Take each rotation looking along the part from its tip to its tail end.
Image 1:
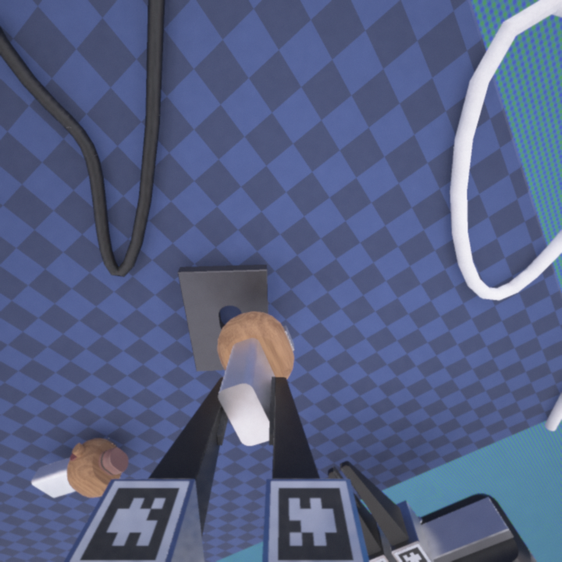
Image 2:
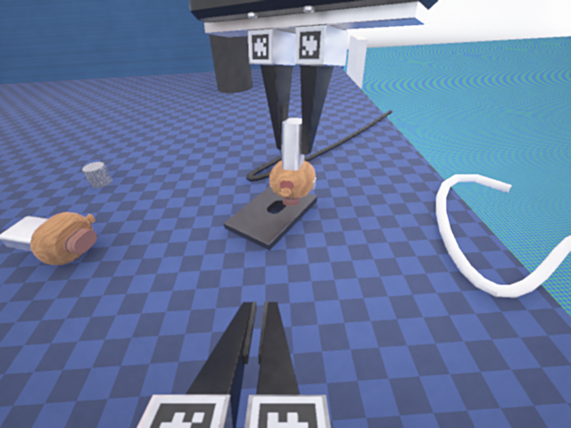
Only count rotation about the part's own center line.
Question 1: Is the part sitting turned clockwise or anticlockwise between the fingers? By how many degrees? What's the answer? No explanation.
21° clockwise
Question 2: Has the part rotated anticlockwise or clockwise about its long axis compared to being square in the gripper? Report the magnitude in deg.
21° clockwise
